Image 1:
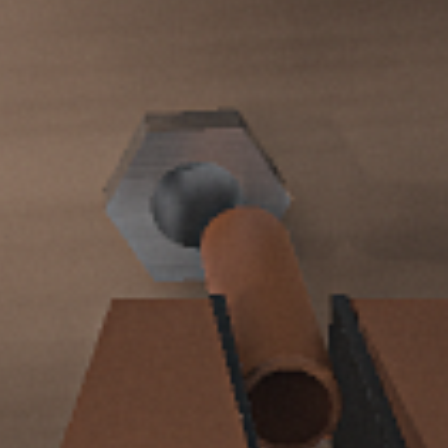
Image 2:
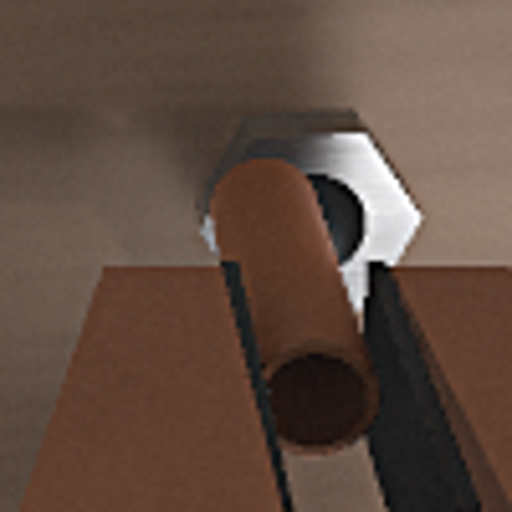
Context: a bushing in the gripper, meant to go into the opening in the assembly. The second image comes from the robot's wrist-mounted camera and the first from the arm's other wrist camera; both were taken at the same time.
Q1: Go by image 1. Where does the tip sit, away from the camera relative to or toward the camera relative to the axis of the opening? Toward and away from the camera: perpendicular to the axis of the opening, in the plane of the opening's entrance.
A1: Away
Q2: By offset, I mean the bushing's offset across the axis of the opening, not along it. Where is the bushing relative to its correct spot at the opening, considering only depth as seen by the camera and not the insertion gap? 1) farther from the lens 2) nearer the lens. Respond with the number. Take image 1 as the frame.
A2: 1
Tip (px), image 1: (245, 247)
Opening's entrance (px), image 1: (198, 205)
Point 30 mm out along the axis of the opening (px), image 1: (242, 416)
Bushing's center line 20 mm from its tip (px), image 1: (282, 385)
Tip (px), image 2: (263, 207)
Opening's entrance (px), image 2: (310, 225)
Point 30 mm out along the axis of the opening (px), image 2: (398, 498)
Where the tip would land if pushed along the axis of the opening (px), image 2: (259, 191)
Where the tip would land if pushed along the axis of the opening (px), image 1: (241, 233)
